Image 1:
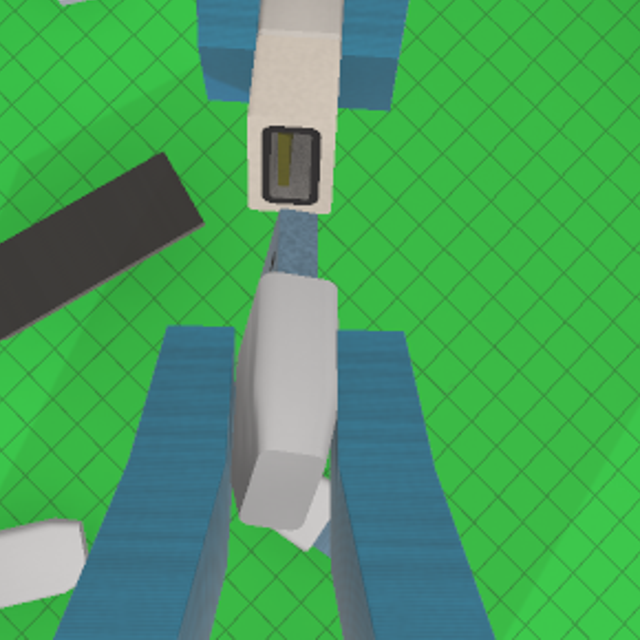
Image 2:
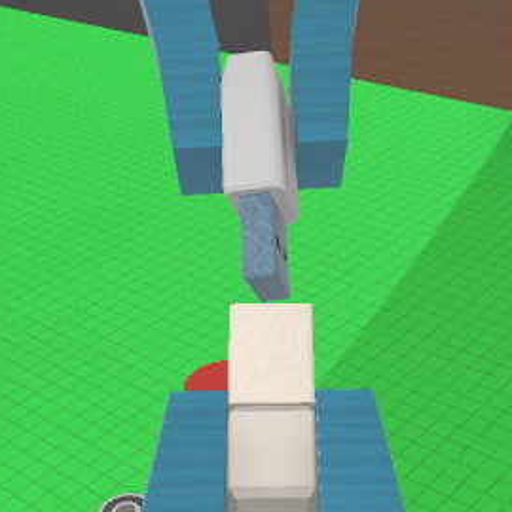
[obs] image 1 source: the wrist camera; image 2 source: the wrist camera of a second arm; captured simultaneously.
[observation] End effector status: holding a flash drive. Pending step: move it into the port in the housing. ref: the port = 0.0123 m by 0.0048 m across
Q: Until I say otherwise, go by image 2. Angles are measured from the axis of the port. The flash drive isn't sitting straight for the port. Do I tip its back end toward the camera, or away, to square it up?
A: Away

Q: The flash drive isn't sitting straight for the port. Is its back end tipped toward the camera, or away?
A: Toward

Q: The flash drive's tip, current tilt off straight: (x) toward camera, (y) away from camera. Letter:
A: y

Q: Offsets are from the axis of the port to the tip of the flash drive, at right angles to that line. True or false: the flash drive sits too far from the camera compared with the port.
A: True

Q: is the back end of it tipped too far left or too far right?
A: left
